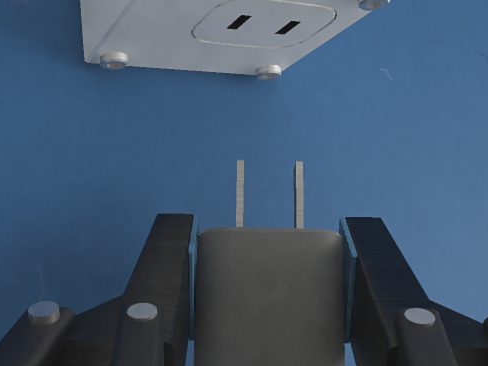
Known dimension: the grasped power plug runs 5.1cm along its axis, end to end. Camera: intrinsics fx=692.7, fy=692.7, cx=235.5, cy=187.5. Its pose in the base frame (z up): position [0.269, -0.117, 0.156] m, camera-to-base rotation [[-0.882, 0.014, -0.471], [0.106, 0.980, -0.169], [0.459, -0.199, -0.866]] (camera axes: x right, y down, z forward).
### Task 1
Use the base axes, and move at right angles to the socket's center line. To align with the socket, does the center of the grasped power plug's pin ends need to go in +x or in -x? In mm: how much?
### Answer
-x, 0.9 mm
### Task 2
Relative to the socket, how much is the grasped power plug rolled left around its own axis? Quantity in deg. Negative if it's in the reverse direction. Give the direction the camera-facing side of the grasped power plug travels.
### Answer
+27.1
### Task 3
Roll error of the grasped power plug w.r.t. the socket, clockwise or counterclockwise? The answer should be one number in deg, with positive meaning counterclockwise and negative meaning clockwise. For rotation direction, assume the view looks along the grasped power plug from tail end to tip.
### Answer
+27.1
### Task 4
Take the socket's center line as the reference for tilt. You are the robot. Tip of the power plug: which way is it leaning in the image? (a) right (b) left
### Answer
a
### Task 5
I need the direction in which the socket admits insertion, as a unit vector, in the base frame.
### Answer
[0.00, -1.00, 0.00]
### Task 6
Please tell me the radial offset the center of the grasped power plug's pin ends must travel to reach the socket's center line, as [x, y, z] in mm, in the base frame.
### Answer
[-0.9, 0.0, 3.0]
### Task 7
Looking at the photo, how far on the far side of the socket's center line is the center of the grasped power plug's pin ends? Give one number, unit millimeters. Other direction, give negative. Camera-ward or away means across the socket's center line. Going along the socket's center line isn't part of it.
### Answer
+2.0
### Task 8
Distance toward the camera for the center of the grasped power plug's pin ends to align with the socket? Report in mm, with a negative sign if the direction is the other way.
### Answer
+2.0
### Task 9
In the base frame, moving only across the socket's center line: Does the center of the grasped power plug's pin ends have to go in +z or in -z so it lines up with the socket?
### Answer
+z
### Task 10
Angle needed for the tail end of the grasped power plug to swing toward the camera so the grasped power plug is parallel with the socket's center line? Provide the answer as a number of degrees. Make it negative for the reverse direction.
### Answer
-5.3
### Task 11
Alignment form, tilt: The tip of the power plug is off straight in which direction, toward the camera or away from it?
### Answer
The tip is off straight by 5.3° away from the camera.
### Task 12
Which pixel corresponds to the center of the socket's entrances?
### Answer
(263, 25)
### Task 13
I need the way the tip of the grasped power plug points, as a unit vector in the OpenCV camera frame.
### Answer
[0.02, -0.97, 0.25]
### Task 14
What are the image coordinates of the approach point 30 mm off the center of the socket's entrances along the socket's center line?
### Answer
(279, 155)
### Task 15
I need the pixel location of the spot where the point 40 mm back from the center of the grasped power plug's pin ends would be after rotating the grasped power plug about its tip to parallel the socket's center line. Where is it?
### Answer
(291, 349)
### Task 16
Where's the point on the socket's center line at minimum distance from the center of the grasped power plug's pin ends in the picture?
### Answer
(279, 160)
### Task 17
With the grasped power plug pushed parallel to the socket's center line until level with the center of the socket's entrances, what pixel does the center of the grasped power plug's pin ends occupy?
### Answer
(253, 30)
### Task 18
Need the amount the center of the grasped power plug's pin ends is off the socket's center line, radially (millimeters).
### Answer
3.1 mm
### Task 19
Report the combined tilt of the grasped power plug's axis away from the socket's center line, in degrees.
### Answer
8.5 deg
